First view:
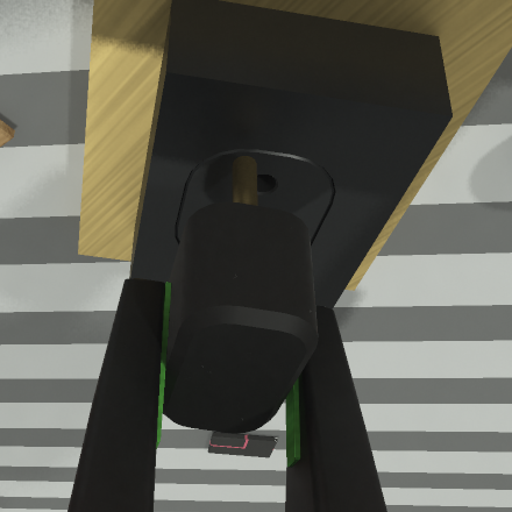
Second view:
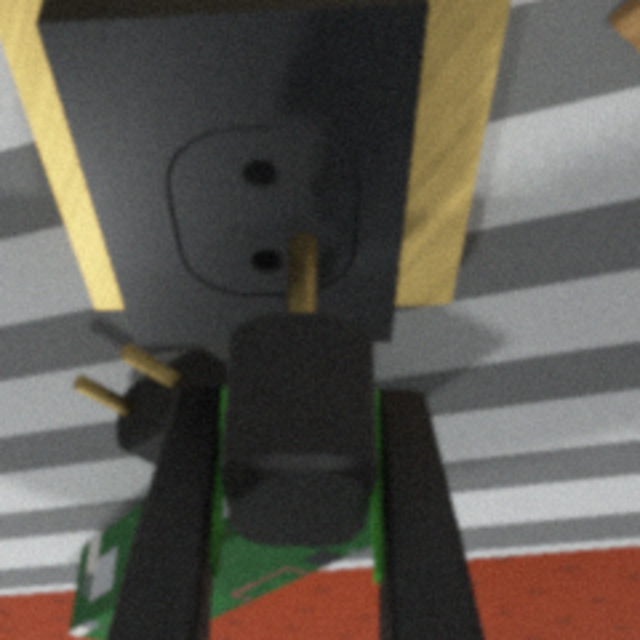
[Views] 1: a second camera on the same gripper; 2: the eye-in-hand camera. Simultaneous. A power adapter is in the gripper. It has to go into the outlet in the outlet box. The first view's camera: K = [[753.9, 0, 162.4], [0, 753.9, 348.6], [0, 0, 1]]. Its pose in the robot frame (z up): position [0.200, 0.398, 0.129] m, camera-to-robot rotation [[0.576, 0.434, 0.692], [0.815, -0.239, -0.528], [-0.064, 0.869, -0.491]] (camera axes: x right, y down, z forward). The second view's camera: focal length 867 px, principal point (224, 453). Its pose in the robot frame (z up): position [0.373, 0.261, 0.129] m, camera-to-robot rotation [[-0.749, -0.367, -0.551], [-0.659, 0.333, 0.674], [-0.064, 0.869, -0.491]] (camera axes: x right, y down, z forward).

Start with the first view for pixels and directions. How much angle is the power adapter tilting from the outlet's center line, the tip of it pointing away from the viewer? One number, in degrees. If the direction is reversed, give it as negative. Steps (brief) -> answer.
If it were straight, the power adapter would be seen about 49° from end-on
It's seen about 44° from end-on
Its back end leans 49 - 44 = 5° toward the viewer, so its tip points away from the viewer
=> 5
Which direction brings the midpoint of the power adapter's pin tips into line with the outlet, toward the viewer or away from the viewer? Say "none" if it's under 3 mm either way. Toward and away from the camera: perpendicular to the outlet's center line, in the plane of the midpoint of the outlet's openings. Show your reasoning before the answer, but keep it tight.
The first view: tip at (231, 200), outlet at (251, 215)
The second view: tip at (301, 275), outlet at (264, 220)
Let g be the gap along the axis, d the offset away from the first view's camera, and s the offset to the right in the first view
s ≈ -4.0 mm
In the first view it looks -2.9 mm out along the axis: 0.77 g + 0.64 d + 0.01 s = -2.9
In the second view it looks 8.4 mm out along the axis: 0.71 g - 0.67 d + 0.22 s = 8.4
Solving: g = 4.1 mm, d = -9.5 mm
=> away
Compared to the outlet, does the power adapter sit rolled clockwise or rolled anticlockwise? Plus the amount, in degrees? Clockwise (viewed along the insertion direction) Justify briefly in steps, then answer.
Across its tip, its midline runs from (220, 199) to (241, 202)
Matched to the outlet, that would run from (220, 199) to (242, 202)
So it's rolled about 2° clockwise
=> clockwise, 2 degrees
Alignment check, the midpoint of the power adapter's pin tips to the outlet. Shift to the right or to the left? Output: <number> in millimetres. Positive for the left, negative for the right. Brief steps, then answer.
Tip at (231, 200), outlet at (251, 215)
Gap along the axis ≈ 4.2 mm
Pushed straight in, it lands at (231, 184)
Its miss has a component of 20.0 px to the left
Scale that way ≈ 5.03 px/mm
Offset = 20.0 / 5.03 = 4.0 mm
=> -4.0
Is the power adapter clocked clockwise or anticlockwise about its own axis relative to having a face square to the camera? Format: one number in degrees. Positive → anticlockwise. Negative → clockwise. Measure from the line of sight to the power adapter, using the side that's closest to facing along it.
-14
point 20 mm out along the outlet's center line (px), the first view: (250, 297)
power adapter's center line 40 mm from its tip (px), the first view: (231, 375)
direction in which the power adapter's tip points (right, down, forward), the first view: [0.05, -0.82, 0.58]
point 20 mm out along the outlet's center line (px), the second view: (258, 319)
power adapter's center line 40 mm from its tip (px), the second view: (297, 502)
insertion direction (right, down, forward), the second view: [0.06, -0.87, 0.49]
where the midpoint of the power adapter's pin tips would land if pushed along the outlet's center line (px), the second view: (302, 256)
